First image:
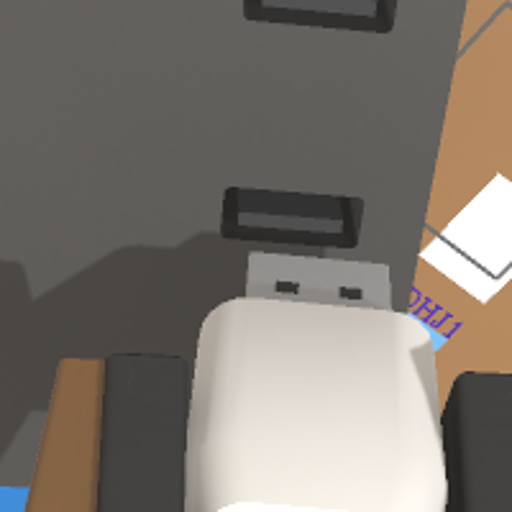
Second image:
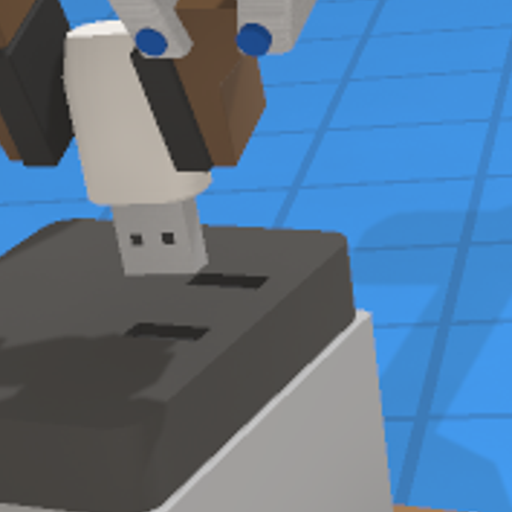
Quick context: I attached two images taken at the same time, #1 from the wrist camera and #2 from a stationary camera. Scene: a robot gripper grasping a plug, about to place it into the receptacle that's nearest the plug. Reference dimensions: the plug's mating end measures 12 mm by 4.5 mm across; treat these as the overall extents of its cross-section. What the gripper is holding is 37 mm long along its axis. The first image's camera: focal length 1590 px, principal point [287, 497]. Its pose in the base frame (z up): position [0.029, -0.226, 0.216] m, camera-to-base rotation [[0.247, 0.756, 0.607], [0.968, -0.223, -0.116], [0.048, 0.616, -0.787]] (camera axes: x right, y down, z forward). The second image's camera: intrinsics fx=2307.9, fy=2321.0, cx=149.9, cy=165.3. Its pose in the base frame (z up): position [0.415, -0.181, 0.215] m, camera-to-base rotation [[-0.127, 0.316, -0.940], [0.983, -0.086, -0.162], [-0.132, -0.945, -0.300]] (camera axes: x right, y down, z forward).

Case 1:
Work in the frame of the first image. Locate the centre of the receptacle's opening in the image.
[291, 218]
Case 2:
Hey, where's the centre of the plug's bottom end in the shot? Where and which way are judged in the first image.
[316, 279]
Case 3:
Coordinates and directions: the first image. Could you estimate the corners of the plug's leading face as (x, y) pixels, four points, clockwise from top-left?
[249, 249], [389, 263], [382, 308], [245, 295]
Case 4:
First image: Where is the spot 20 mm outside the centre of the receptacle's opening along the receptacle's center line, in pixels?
[304, 336]
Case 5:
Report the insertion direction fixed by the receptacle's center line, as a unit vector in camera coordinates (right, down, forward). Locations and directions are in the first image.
[-0.05, -0.62, 0.79]
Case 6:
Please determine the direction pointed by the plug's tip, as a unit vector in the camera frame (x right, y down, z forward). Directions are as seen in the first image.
[0.02, -0.61, 0.79]
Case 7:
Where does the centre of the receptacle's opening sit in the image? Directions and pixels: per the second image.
[166, 331]
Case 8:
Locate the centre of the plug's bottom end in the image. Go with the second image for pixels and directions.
[166, 269]
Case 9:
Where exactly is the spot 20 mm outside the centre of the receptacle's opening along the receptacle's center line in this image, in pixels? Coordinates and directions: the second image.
[149, 205]
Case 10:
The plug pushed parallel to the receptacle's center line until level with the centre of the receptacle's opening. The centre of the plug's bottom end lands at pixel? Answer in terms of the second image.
[175, 333]
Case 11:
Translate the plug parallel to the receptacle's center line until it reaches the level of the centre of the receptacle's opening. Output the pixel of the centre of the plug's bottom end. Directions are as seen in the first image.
[309, 223]
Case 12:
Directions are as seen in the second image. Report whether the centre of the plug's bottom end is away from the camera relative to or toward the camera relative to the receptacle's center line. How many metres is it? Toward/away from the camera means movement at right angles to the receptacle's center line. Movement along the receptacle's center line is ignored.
0.0011 m toward
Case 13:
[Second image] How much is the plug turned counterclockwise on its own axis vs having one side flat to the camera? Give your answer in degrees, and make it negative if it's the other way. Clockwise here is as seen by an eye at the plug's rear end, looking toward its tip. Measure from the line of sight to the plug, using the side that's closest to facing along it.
-31
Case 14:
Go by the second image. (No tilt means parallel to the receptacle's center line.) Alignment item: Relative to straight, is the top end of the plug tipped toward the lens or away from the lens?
The top end is tipped 2° away from the lens.
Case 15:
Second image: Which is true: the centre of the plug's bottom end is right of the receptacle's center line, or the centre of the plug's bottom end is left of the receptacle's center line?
right
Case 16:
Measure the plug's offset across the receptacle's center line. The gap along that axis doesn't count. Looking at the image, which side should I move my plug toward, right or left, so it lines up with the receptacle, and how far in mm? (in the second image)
Left, 1.3 mm
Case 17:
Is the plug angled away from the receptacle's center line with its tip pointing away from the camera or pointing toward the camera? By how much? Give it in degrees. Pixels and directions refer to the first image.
1° away
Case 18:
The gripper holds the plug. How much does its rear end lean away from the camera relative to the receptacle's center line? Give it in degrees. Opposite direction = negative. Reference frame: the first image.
-1
